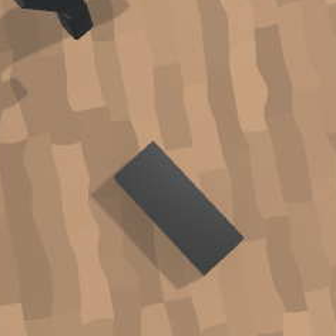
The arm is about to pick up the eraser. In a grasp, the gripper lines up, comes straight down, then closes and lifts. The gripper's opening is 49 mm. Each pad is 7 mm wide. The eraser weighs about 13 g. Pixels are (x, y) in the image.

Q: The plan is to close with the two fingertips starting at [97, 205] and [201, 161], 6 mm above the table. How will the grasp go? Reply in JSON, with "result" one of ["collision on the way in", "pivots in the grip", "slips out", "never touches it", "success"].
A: {"result": "success"}
